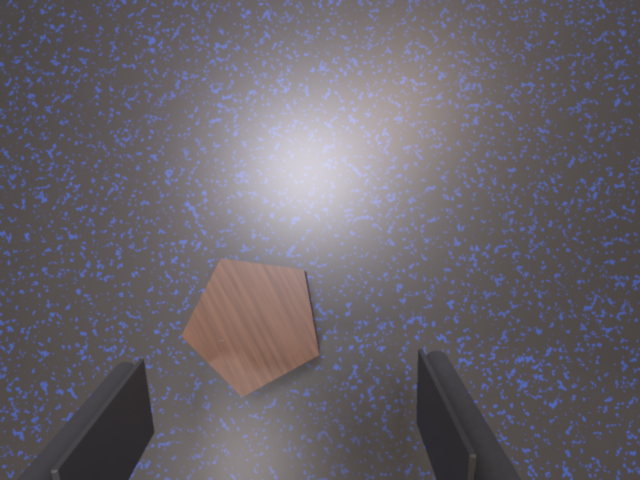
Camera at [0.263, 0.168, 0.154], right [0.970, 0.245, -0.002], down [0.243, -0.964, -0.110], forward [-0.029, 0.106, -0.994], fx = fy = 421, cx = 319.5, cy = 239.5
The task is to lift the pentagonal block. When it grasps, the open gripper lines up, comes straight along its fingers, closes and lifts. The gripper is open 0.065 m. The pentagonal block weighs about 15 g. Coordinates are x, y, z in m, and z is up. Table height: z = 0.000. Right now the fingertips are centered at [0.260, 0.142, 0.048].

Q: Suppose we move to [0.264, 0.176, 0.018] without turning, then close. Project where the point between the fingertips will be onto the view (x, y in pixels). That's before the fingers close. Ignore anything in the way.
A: [331, 263]

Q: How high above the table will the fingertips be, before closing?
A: 0.018 m

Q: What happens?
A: A finger hits the pentagonal block on the way in.

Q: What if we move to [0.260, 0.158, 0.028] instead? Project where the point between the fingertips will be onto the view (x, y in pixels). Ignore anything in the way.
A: [303, 319]

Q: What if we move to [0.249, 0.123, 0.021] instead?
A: [241, 421]

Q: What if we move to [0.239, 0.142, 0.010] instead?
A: [231, 347]

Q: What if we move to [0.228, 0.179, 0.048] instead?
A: [198, 210]

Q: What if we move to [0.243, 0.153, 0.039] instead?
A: [235, 324]
